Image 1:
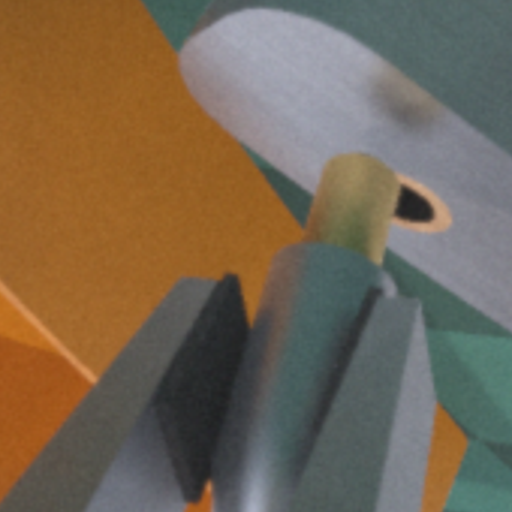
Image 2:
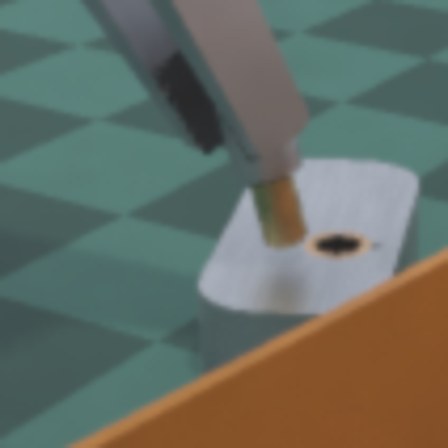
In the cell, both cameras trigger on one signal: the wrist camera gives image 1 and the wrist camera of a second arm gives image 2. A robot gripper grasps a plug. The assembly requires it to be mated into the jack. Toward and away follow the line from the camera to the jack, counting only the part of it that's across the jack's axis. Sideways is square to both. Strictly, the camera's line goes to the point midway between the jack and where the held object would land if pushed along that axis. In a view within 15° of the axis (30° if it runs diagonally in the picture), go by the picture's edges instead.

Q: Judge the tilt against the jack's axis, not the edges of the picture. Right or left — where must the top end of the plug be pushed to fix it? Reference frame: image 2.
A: It must be pushed to the right.

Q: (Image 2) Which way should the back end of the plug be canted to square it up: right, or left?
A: It should be canted right.

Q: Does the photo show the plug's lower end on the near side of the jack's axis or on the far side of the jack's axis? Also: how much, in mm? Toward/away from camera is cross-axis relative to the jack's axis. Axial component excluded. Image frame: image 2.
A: Near side, 7 mm

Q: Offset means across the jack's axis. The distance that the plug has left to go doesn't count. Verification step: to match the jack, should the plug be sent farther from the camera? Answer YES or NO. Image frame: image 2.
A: YES

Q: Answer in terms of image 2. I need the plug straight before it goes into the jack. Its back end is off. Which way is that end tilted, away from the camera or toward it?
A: Away from the camera.

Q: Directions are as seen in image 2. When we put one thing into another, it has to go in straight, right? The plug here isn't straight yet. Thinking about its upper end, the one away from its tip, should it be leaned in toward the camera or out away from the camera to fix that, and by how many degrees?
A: In toward the camera, 5.6 degrees.
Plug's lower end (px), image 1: (363, 170)
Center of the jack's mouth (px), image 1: (398, 200)
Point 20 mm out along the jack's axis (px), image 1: (327, 358)
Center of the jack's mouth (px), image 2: (337, 244)
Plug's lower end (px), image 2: (287, 243)
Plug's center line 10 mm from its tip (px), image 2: (274, 192)
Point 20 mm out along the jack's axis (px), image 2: (337, 144)
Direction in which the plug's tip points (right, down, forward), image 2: [0.19, 0.94, 0.28]
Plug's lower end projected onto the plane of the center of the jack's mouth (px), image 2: (288, 261)
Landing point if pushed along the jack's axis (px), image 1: (377, 142)
